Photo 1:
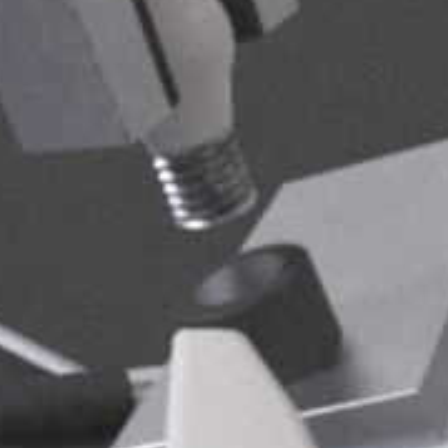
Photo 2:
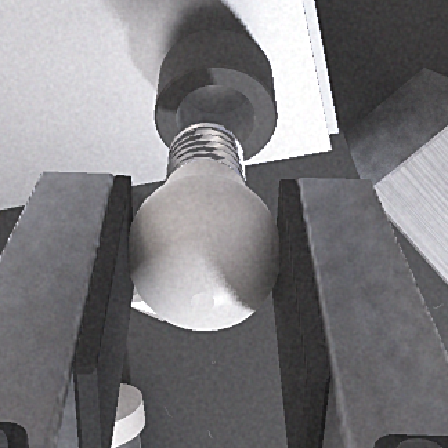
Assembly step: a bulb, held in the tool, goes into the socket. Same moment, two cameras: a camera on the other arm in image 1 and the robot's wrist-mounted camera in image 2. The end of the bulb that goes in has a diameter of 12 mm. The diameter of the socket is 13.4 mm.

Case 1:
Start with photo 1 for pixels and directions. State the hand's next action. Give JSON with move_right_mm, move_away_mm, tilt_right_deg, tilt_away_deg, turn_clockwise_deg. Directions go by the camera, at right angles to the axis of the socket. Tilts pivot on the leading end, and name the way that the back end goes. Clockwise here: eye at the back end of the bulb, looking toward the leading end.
{"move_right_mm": -1.0, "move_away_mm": -1.1, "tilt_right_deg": -4, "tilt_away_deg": 4, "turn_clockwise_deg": 0}
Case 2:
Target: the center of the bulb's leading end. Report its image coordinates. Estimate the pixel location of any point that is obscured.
(216, 210)
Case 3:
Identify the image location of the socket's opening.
(239, 279)
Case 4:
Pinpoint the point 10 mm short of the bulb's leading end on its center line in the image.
(194, 145)
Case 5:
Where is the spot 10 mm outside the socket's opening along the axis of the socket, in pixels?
(211, 216)
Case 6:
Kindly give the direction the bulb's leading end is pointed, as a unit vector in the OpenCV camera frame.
[0.30, 0.89, 0.34]
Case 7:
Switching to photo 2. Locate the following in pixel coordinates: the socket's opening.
(215, 119)
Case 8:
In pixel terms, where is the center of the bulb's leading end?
(205, 153)
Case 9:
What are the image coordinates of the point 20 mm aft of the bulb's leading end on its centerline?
(204, 228)
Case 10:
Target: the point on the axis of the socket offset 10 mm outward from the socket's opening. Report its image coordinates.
(215, 153)
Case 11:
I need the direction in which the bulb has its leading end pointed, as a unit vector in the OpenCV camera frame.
[0.03, -0.44, 0.90]
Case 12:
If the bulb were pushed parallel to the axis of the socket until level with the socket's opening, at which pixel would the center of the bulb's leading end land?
(206, 118)
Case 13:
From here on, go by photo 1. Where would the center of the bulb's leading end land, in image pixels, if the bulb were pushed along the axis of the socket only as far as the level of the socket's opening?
(244, 273)
